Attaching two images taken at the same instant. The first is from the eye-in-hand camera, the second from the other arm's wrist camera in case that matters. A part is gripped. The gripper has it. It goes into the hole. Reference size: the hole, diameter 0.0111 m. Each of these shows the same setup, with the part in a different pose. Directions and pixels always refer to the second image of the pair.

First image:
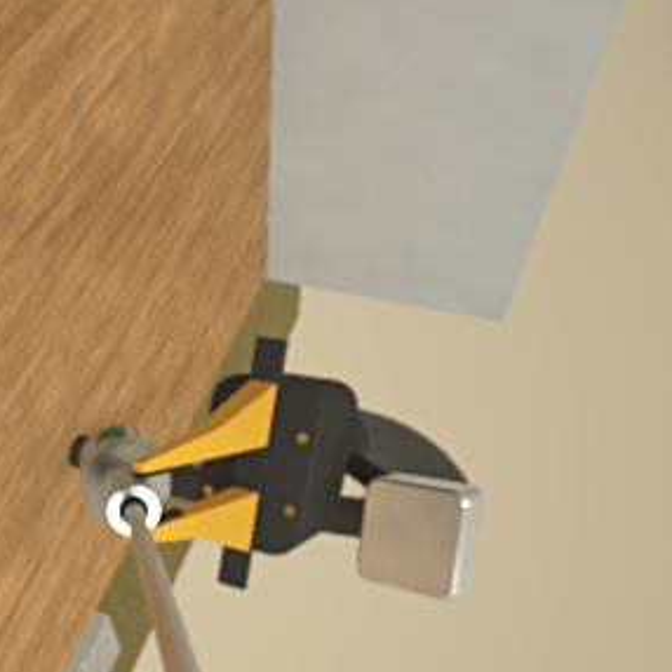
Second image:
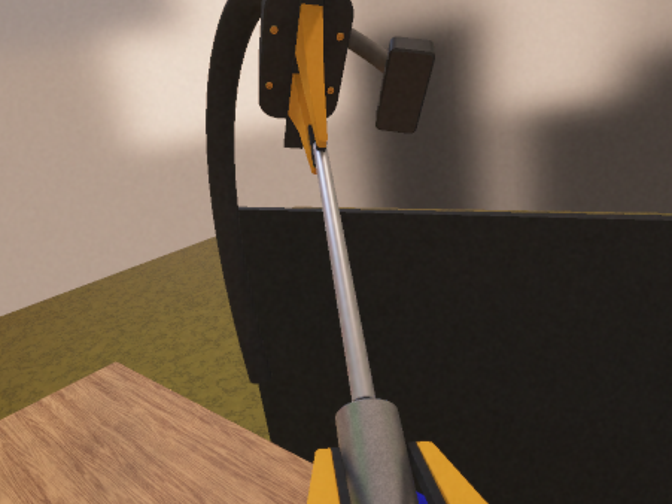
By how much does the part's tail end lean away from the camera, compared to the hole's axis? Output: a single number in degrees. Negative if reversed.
0.0
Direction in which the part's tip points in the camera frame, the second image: [0.05, 0.71, -0.70]

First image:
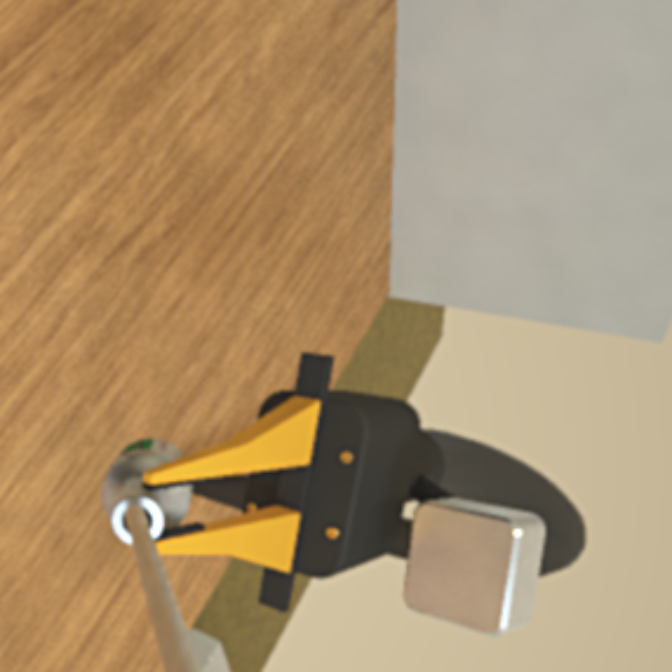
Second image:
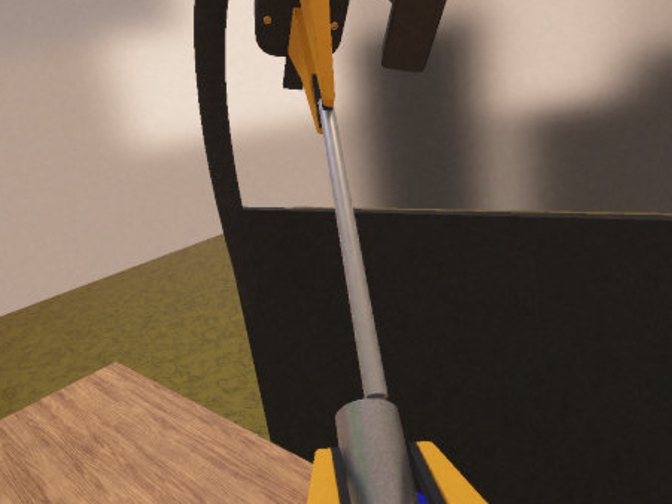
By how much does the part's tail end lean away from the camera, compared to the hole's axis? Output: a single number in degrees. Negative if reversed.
-9.7
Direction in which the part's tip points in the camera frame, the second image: [0.06, 0.82, -0.57]

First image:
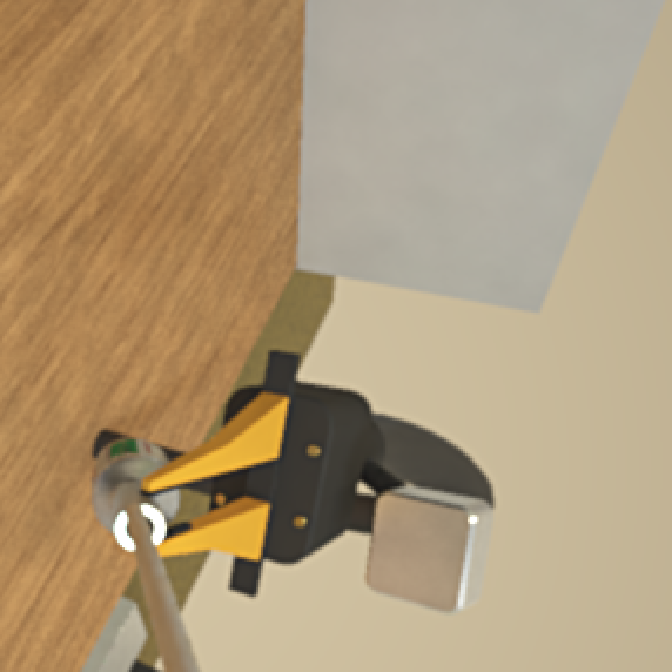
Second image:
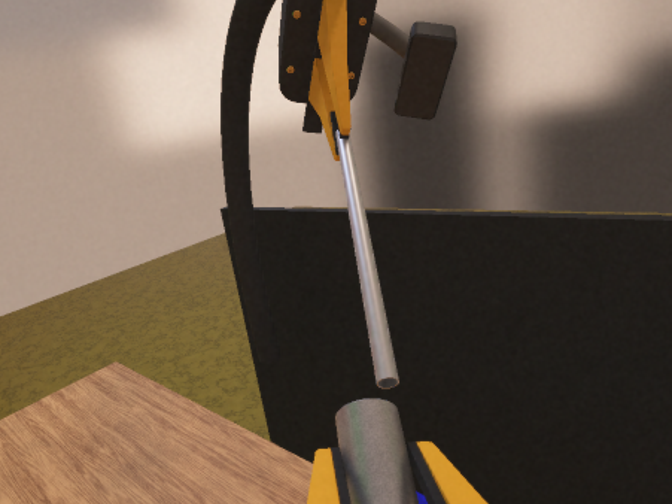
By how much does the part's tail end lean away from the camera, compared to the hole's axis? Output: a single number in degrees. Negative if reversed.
-1.9
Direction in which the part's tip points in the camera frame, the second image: [0.03, 0.74, -0.67]

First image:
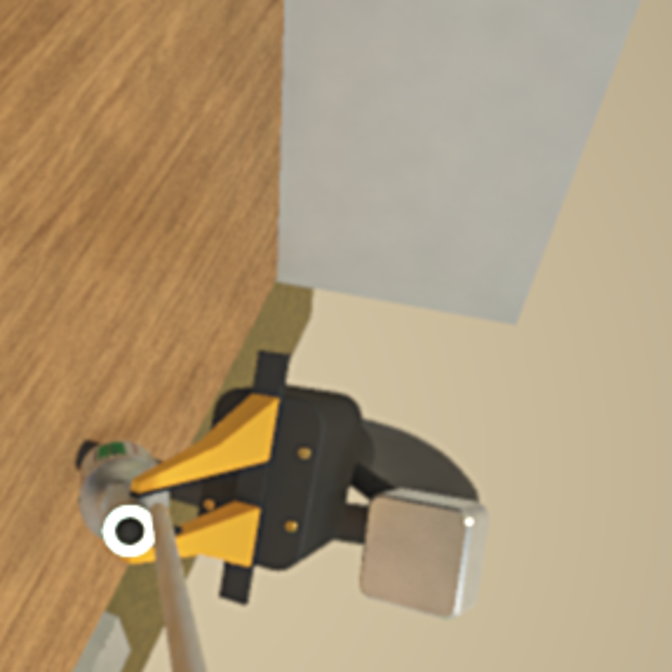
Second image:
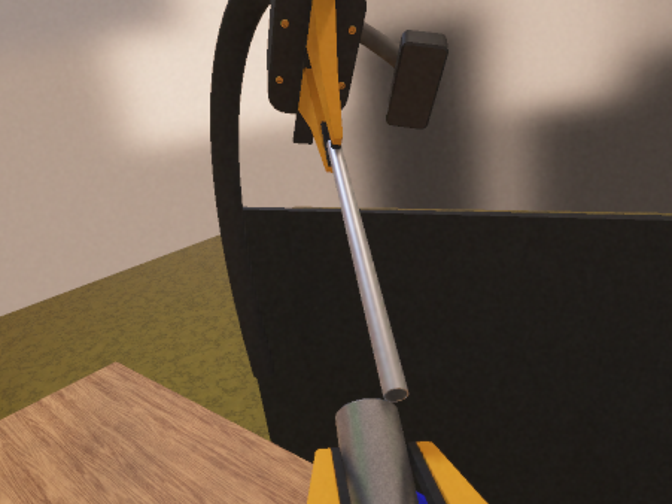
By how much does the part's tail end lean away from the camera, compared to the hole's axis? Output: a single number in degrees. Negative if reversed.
2.4
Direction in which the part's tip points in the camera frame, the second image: [0.05, 0.68, -0.73]

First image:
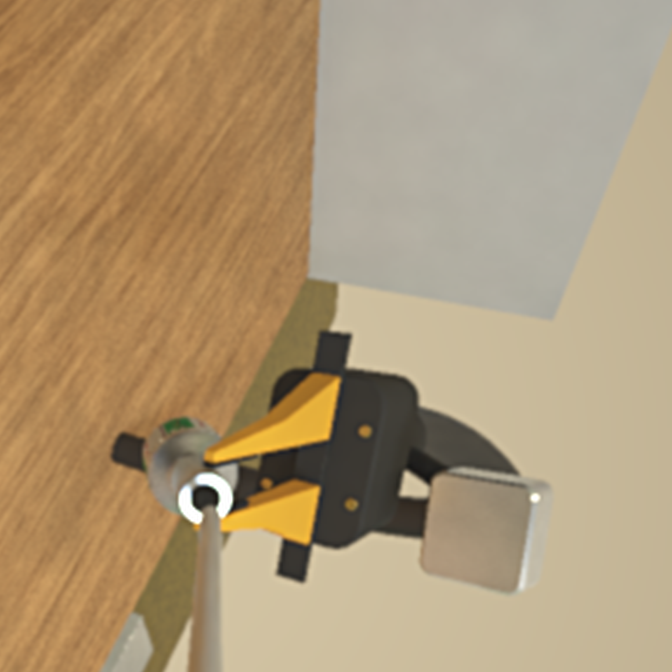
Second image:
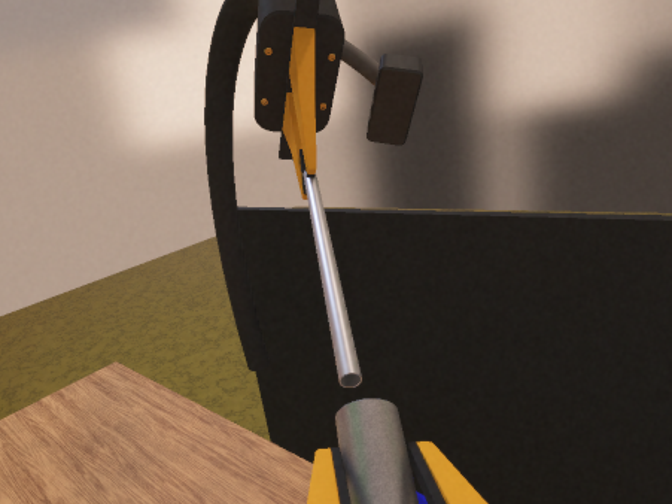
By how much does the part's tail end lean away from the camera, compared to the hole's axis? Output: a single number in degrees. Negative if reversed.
8.3
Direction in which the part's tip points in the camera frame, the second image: [0.05, 0.60, -0.80]
